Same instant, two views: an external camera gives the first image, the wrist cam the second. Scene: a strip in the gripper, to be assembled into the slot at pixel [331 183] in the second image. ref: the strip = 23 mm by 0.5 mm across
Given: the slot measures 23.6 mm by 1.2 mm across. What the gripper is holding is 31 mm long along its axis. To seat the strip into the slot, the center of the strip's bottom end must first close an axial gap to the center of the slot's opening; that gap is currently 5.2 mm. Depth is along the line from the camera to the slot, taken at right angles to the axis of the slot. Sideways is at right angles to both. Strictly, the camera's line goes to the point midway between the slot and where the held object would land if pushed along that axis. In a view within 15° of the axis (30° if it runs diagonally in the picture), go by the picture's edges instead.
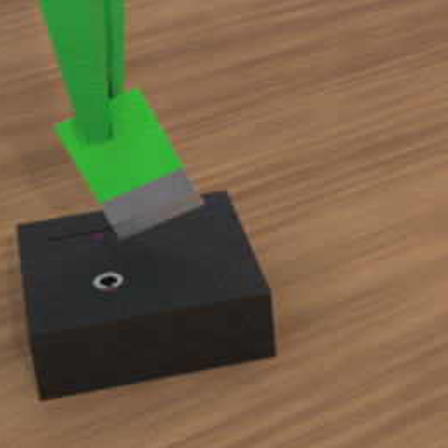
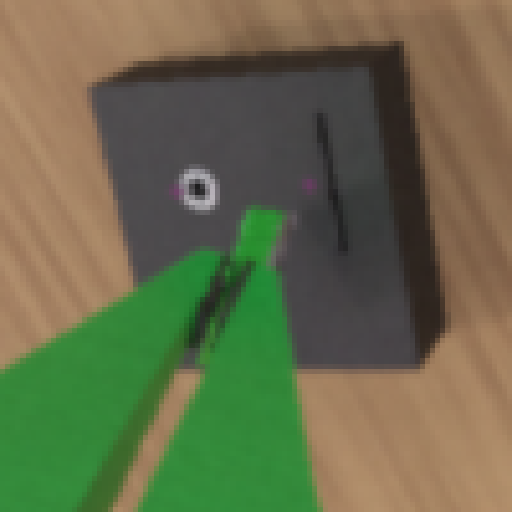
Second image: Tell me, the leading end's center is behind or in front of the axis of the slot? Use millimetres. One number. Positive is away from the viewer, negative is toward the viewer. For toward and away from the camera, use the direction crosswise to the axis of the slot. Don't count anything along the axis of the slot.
17.2
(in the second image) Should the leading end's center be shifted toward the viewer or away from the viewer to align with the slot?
Toward
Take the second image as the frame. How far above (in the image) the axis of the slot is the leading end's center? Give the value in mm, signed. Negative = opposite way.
-5.3
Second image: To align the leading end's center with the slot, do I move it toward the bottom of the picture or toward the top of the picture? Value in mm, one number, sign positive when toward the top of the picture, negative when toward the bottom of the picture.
5.3
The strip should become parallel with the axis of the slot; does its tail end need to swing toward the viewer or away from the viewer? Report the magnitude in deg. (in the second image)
Away, 24°
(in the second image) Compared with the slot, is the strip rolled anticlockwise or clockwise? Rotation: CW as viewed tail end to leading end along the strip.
Clockwise
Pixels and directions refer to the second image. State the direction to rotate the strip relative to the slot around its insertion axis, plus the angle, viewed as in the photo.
counterclockwise, 23°
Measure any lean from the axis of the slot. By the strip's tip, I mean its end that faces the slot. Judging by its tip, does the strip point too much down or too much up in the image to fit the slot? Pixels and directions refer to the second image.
down
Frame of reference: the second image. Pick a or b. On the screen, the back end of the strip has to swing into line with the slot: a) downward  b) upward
a
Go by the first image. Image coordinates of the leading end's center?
[161, 222]
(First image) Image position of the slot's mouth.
[96, 230]
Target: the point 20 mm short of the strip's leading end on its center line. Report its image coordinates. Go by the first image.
[118, 148]
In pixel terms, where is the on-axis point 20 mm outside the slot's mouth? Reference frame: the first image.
[85, 154]
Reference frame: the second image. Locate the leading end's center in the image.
[274, 281]
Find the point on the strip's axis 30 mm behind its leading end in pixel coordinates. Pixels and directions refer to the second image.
[226, 285]
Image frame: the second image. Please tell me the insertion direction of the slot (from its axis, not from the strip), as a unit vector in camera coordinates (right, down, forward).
[0.26, -0.34, 0.91]
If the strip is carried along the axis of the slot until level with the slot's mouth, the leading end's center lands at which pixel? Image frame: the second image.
[287, 269]
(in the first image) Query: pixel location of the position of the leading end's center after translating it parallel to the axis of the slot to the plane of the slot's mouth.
[164, 241]
